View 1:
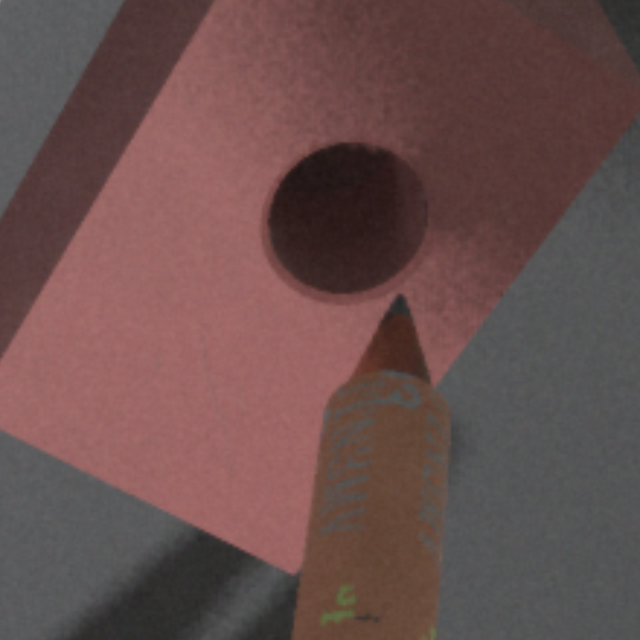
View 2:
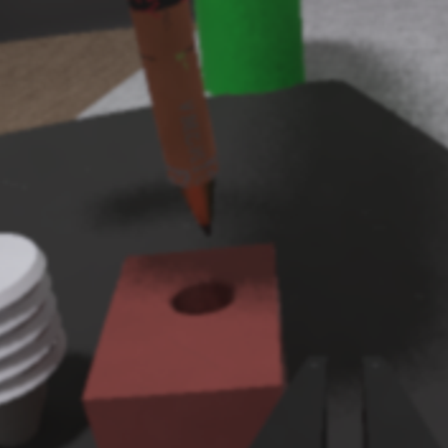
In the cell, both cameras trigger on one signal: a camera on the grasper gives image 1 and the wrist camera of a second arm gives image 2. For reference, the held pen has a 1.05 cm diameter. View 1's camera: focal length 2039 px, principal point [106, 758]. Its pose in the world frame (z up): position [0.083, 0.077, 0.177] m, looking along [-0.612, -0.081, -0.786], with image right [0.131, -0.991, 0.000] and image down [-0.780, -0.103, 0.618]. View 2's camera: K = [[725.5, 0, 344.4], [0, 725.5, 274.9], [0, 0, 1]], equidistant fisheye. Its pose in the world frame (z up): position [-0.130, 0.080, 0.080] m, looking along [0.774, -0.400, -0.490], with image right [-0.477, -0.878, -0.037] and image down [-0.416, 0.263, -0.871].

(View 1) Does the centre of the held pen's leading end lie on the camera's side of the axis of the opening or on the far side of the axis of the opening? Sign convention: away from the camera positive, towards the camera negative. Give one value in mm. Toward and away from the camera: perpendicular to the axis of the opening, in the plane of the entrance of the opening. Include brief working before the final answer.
View 1: leading end at [400, 299], opening at [348, 223]
View 2: leading end at [208, 235], opening at [202, 295]
Let g be the gap along the axis, d the offset away from view 1's camera, and s the offset to the right in view 1
s ≈ 2.8 mm
In view 1 it looks 7.4 mm out along the axis: 0.41 g + 0.91 d - 0.02 s = 7.4
In view 2 it looks 12.8 mm out along the axis: 0.87 g - 0.39 d + 0.31 s = 12.8
Solving: g = 14.5 mm, d = 1.7 mm
=> 1.7

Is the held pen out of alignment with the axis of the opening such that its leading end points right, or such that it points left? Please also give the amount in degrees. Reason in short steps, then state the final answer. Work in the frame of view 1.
Leading end at [400, 299]
30 mm back along its center line: [375, 528]
If it were straight, that would be at [445, 473]
The difference has a component of 80.8 px left
At about 13.21 px/mm, that's 80.8 / 13.21 = 6.1 mm
Its rear end leans asin(6.1 / 30) = 12° that way, so its leading end points right
=> right, 12 degrees

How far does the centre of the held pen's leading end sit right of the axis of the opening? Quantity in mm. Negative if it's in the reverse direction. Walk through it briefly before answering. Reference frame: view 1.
Leading end at [400, 299], opening at [348, 223]
Gap along the axis ≈ 14.5 mm
Pushed straight in, it lands at [382, 230]
Its miss has a component of 31.0 px right
Scale that way ≈ 10.95 px/mm
Offset = 31.0 / 10.95 = 2.8 mm
=> 2.8

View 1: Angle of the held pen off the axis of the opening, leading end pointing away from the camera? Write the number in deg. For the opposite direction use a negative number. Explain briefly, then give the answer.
Leading end at [400, 299]
30 mm back along its center line: [375, 528]
If it were straight, that would be at [445, 473]
The difference has a component of 41.6 px away from the camera
At about 11.08 px/mm, that's 41.6 / 11.08 = 3.8 mm
Its rear end leans asin(3.8 / 30) = 7° that way, so its leading end points towards the camera
=> -7
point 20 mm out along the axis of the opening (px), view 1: [370, 320]
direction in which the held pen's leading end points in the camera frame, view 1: [0.16, -0.74, 0.65]
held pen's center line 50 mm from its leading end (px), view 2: [162, 23]
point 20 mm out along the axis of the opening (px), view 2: [190, 215]
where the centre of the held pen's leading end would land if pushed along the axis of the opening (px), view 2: [216, 292]

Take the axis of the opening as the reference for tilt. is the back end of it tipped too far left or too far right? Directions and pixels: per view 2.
left

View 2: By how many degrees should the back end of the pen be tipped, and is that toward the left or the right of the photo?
4°, toward the right.
